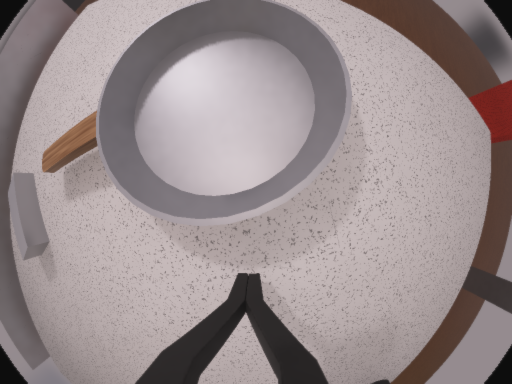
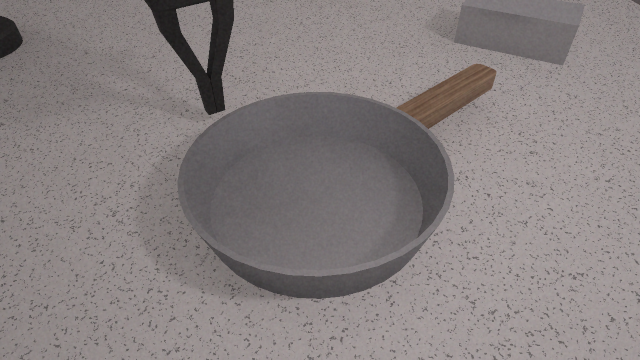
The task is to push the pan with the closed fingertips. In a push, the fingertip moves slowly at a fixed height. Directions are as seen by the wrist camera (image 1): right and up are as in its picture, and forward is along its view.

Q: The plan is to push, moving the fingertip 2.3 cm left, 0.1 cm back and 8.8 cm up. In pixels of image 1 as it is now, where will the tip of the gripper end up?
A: (211, 141)

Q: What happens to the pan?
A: It slides along with almost no turn.
